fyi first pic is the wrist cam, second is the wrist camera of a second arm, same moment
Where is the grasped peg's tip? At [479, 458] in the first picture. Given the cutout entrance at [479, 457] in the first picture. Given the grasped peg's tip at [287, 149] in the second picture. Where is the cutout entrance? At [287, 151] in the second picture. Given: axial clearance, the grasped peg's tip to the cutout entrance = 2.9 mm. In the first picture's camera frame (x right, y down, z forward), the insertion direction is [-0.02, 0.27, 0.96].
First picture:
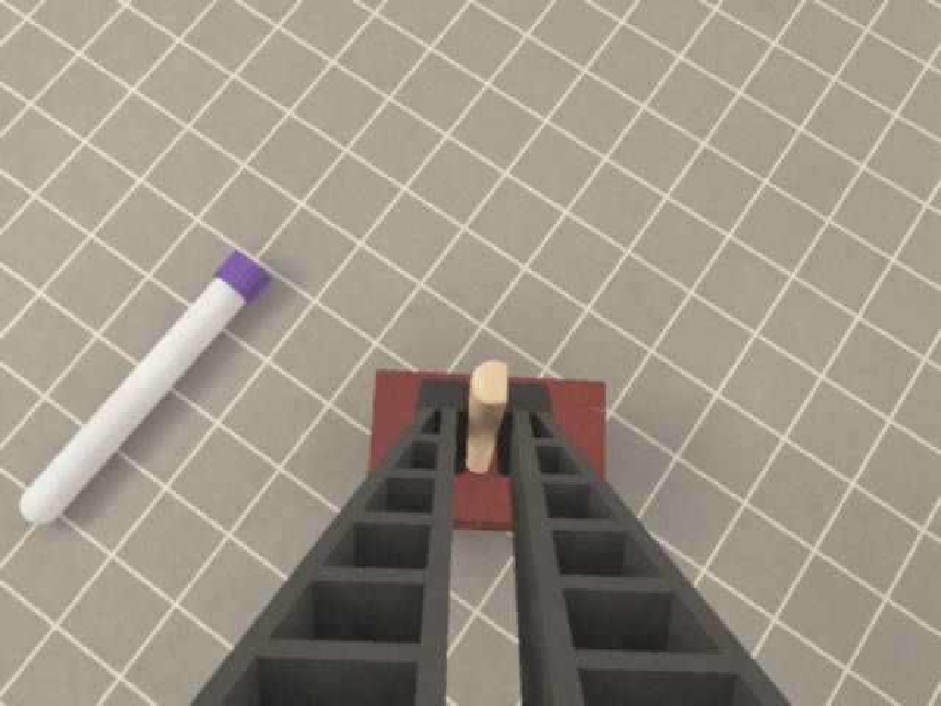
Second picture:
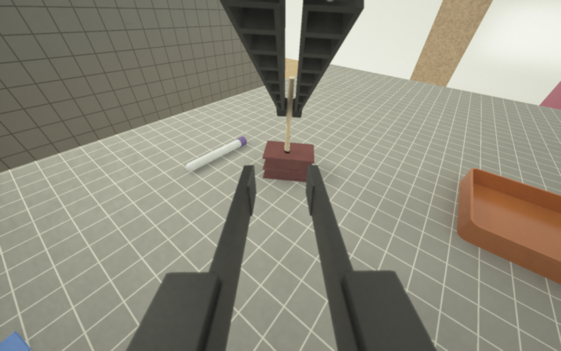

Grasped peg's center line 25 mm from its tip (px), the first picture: [482, 441]
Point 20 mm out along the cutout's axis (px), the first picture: [481, 444]
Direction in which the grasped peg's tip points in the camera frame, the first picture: [-0.02, 0.27, 0.96]
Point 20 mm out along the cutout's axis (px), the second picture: [288, 137]
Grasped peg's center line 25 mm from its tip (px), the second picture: [288, 131]
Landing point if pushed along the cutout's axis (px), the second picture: [287, 151]
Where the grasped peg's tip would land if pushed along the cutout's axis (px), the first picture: [478, 460]
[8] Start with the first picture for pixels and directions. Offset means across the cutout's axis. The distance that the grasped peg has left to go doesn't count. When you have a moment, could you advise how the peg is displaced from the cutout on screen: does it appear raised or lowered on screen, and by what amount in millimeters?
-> Lowered, 1 mm
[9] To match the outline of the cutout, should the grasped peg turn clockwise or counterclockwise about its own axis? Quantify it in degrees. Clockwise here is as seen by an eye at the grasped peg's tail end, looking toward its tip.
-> 1° clockwise
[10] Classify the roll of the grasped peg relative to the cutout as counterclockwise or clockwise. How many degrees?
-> 1° counterclockwise
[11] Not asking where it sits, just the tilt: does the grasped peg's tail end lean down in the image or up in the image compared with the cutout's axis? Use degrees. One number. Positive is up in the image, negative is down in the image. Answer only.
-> 0
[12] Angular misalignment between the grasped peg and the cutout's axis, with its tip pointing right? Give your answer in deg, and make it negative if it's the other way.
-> 0
